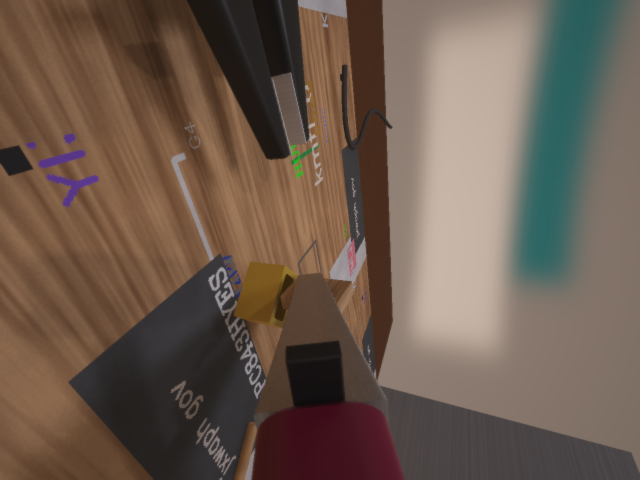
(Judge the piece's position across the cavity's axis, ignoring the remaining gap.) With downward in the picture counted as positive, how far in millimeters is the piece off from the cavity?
-4.8 mm

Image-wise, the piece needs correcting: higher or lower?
Lower

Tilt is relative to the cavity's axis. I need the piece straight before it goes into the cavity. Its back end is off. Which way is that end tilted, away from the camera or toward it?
Toward the camera.

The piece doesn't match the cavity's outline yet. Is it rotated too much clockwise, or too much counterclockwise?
It's rotated too much clockwise.
